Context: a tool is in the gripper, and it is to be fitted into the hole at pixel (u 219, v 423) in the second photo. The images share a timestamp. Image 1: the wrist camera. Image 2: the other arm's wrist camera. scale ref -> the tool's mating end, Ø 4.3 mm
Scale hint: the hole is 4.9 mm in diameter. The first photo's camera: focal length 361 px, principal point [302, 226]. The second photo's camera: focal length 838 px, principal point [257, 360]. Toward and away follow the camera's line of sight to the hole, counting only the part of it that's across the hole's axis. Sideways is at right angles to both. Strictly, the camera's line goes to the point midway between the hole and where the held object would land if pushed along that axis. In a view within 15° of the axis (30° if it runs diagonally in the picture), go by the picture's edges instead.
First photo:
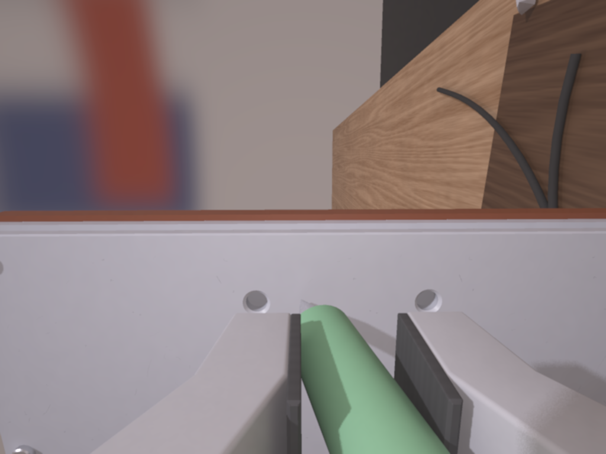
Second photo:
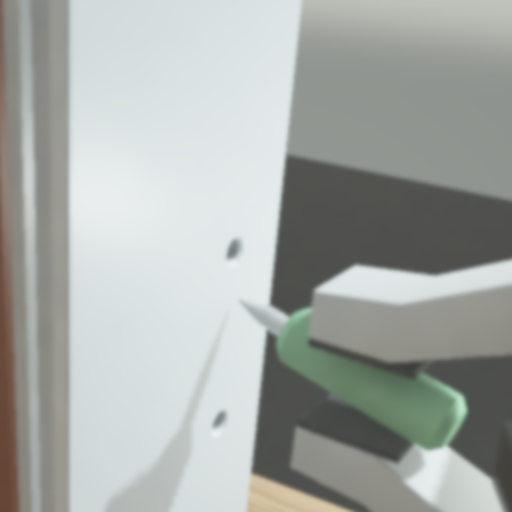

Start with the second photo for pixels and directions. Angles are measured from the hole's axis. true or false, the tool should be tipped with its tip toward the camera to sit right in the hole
false
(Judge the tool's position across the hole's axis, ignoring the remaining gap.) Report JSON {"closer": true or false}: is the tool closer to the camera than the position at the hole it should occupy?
{"closer": true}
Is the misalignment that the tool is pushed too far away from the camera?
No
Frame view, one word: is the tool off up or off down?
up
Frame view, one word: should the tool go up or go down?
down
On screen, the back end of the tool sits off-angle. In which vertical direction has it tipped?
Down
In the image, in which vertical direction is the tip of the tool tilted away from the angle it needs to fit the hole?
Up
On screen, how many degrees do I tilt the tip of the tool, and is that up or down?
12°, down
